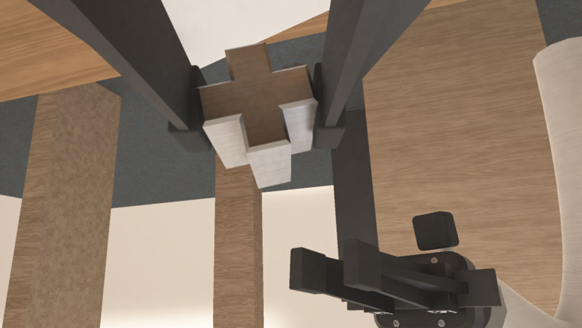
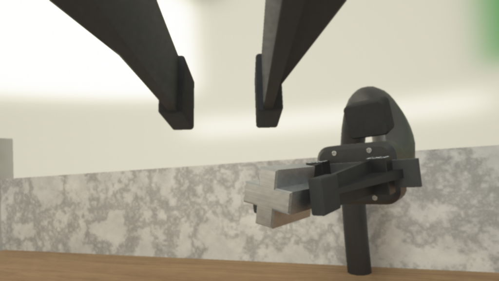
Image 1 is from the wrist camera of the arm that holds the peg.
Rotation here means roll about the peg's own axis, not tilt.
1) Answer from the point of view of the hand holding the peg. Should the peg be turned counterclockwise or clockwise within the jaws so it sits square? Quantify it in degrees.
Clockwise, 12 deg
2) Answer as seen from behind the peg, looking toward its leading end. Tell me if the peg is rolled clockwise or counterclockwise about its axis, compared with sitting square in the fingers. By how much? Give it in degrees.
Counterclockwise, 12 deg
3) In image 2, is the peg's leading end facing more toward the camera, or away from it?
Toward
